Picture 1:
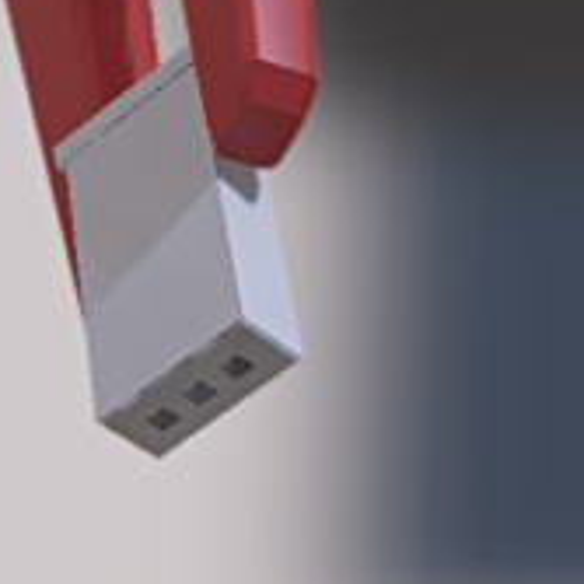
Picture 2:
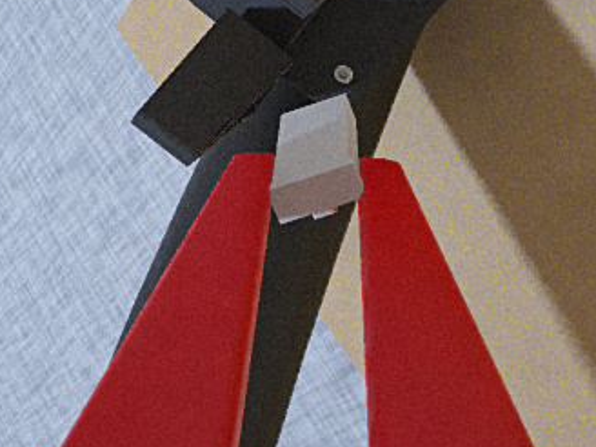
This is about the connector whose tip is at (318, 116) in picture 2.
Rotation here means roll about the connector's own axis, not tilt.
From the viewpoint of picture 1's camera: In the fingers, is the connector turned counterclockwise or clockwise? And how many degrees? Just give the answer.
clockwise, 23°
